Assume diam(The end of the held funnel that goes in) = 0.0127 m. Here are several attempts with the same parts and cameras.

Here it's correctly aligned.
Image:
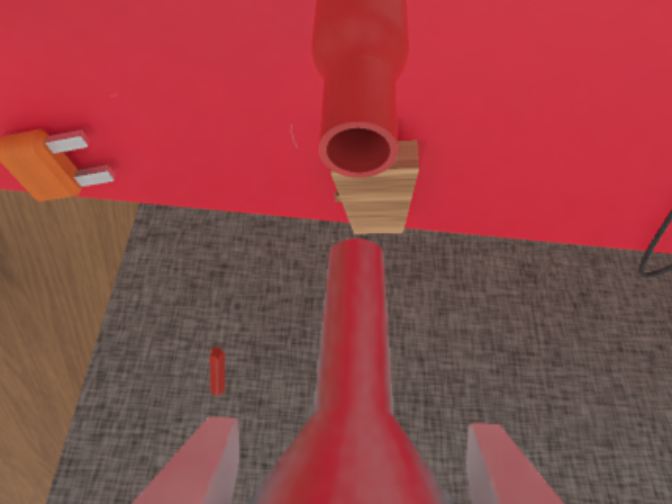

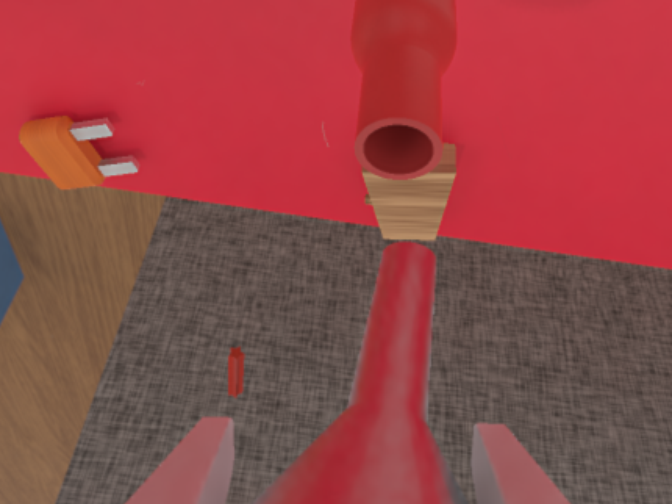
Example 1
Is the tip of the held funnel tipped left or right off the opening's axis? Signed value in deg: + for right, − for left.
5.5
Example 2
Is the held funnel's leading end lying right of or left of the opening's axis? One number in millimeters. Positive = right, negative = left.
2.8
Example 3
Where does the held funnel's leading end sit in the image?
(409, 258)
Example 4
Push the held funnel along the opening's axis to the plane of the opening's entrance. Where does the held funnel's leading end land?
(411, 186)

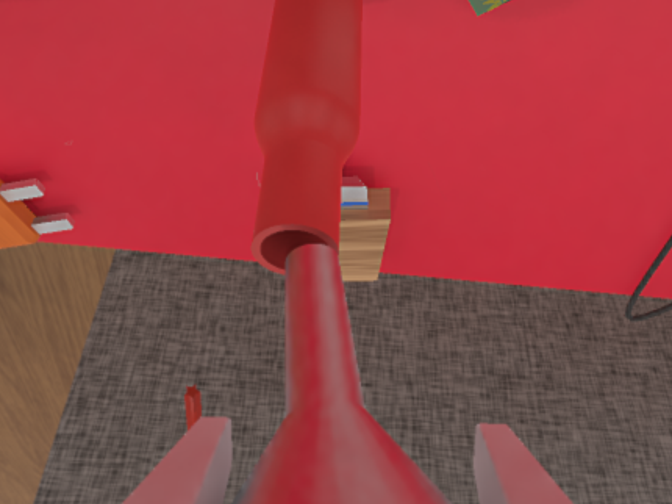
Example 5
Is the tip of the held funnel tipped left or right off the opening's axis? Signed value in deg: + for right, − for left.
-7.1
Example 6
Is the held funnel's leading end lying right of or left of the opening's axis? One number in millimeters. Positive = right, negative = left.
3.5
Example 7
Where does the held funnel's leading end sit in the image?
(312, 261)
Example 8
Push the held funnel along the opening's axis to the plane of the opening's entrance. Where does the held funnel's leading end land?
(313, 245)

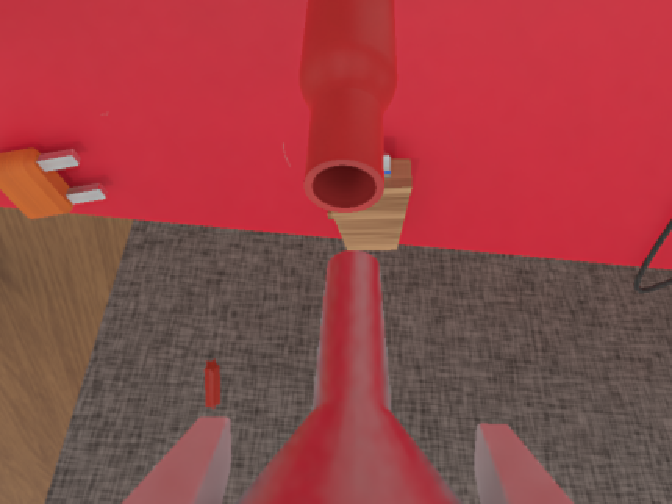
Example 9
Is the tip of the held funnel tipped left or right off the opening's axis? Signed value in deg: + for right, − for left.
-0.4
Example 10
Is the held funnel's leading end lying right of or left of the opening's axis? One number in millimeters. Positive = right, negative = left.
2.4
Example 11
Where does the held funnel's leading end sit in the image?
(353, 268)
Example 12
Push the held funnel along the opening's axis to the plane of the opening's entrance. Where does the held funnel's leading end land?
(355, 187)
